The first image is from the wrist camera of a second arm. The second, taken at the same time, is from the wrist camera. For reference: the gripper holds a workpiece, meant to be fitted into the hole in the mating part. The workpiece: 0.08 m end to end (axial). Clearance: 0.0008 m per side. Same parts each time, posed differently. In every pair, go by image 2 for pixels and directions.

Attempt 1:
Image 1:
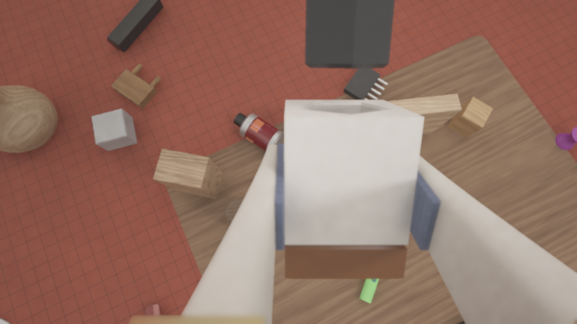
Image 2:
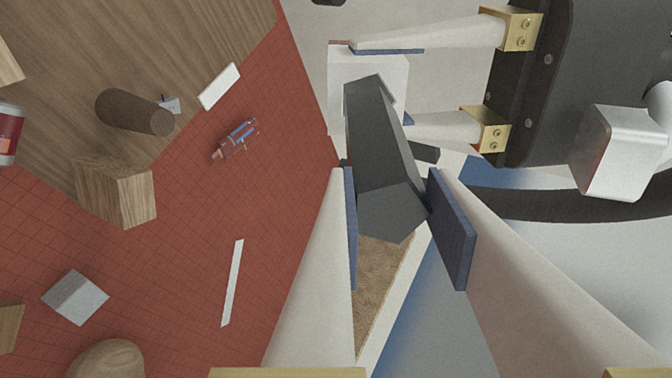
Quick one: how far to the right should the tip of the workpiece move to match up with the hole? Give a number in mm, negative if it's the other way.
0
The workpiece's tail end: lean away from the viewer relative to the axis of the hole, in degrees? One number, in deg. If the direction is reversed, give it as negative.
0
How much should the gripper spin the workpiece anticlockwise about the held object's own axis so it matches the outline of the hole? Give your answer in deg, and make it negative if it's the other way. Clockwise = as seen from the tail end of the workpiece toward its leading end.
0
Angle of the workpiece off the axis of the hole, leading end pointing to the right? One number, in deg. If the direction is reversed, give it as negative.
0
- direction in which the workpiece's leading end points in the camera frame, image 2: [0.00, -0.54, 0.84]

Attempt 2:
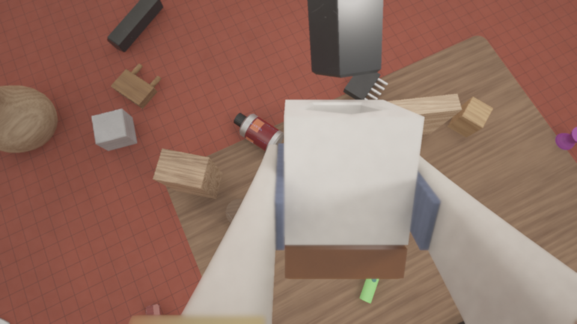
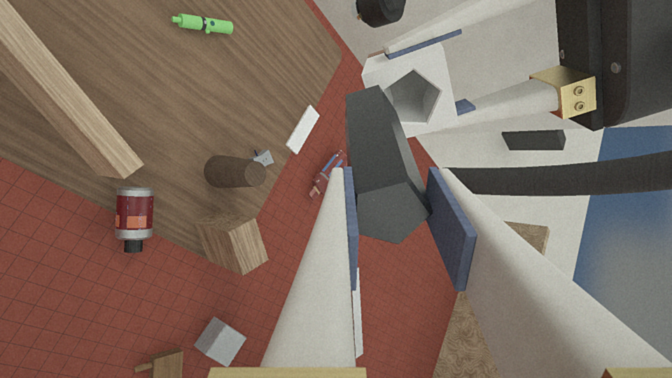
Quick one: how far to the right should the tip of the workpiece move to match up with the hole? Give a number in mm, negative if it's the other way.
20
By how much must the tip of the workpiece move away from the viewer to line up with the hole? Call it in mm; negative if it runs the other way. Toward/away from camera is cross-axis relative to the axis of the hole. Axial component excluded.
-2
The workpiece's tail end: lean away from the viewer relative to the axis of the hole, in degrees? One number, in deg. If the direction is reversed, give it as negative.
3
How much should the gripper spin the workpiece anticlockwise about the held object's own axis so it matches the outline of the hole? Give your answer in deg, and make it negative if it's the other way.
20
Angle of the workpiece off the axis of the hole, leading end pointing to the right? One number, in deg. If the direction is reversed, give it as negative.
-8
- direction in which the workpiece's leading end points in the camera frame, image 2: [0.00, -0.55, 0.84]

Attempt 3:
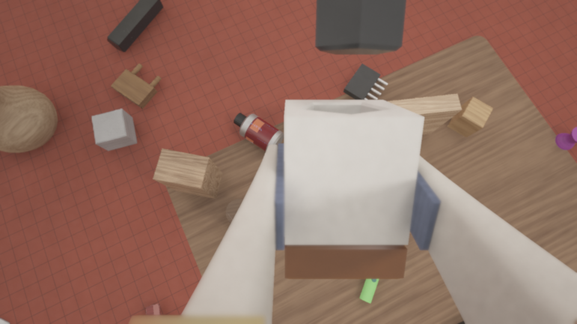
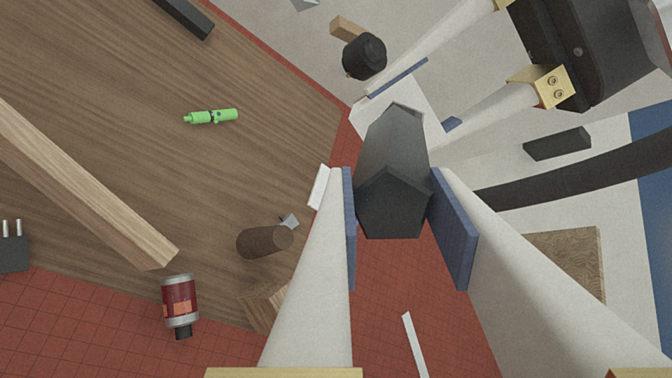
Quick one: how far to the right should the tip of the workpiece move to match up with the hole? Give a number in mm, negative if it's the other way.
2
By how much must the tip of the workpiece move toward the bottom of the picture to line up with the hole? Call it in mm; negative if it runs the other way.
3
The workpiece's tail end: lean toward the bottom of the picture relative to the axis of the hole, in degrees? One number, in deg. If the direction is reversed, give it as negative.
1
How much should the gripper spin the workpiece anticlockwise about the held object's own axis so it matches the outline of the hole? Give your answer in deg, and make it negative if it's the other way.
9
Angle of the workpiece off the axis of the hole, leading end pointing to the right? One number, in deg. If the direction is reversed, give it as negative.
3
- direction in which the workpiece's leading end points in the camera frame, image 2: [0.16, -0.41, 0.90]

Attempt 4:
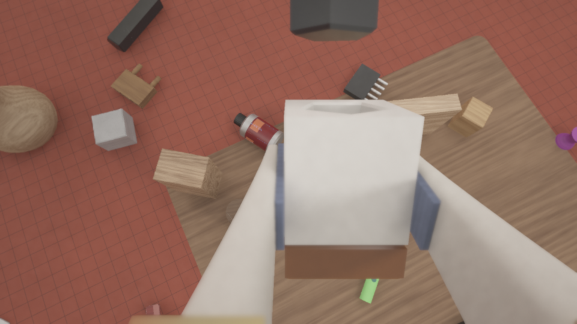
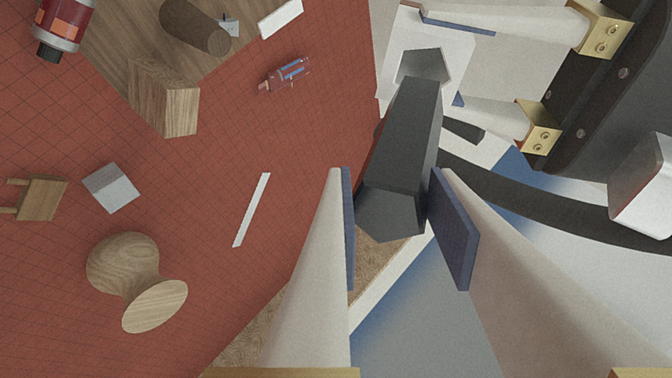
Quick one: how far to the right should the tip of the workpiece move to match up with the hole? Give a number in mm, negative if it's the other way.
1
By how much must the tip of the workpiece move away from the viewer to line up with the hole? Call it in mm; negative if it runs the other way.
-4
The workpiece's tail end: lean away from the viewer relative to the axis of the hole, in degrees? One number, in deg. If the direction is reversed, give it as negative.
-2
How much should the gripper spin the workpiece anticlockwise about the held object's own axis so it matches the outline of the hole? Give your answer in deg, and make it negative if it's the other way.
12
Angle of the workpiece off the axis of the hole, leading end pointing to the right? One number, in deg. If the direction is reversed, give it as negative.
5
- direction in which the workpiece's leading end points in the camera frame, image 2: [0.29, -0.59, 0.75]
